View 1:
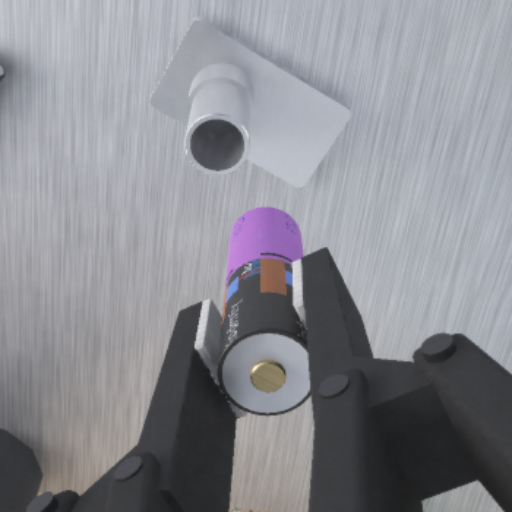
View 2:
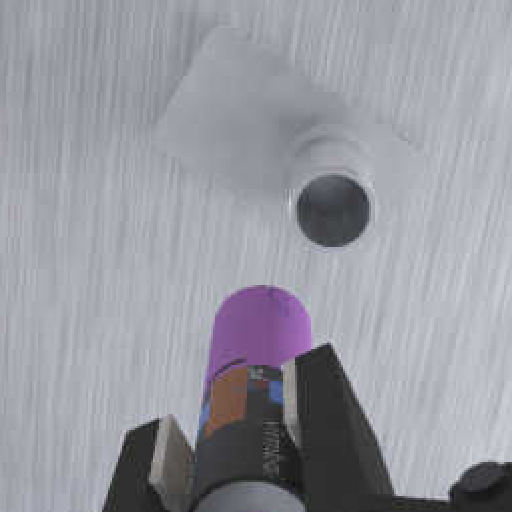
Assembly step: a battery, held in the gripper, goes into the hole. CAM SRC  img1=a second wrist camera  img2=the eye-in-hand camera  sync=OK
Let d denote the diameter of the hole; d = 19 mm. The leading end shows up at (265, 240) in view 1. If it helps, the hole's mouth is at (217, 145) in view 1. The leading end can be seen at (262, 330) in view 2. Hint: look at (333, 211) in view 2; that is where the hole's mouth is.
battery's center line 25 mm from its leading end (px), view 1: (266, 281)
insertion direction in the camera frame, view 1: [-0.03, -0.48, 0.88]
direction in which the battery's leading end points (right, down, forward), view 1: [-0.02, -0.40, 0.92]
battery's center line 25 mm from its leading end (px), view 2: (259, 393)
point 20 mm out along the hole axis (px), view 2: (335, 229)
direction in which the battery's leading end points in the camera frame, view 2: [0.02, -0.44, 0.90]
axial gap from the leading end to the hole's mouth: 81.4 mm
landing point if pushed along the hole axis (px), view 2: (273, 226)
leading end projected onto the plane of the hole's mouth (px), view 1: (261, 133)
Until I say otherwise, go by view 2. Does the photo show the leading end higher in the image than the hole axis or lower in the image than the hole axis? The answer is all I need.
lower
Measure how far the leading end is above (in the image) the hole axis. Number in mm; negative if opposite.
-4.2
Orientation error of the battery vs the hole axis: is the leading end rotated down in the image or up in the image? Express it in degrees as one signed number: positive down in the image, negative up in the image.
-5
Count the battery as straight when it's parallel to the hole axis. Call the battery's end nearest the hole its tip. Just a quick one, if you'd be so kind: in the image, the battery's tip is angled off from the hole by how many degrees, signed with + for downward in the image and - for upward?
-5°
